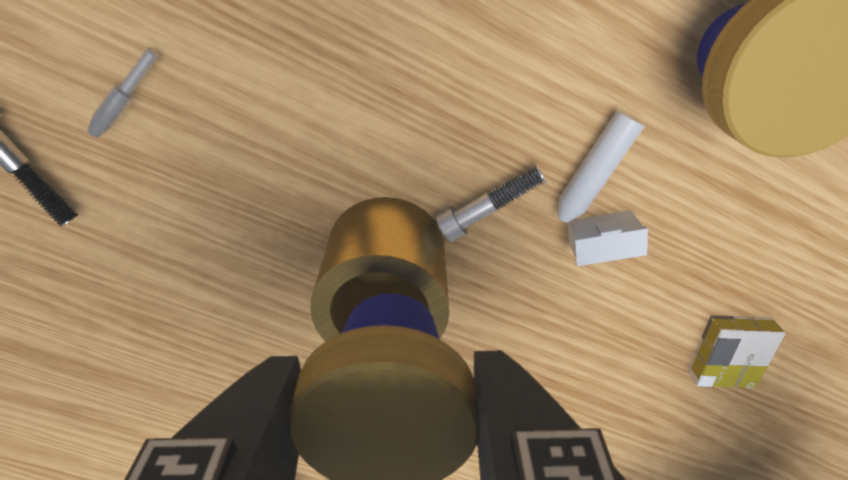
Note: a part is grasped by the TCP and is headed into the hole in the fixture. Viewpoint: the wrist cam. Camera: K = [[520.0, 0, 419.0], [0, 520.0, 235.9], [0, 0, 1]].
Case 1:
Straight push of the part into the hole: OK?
No. Move the part 4.1 mm left and 7.3 mm farther from the camera. Then slide it straight in.
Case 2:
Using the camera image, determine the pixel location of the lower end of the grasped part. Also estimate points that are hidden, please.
(391,329)
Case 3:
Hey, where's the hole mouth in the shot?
(379,313)
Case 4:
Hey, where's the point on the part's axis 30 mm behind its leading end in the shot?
(385,408)
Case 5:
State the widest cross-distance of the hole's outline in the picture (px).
99 px
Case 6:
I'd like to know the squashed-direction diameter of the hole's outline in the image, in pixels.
77 px
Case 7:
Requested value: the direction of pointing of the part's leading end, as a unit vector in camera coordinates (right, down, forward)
[0.00, -0.51, 0.86]
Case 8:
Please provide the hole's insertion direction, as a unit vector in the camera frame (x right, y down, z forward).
[0.00, -0.51, 0.86]
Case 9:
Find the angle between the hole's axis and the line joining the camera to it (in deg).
39.4°
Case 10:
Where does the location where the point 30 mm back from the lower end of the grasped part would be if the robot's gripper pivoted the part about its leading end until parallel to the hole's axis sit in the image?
(385,408)
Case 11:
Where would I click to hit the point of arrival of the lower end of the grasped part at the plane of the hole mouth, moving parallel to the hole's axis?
(393,297)
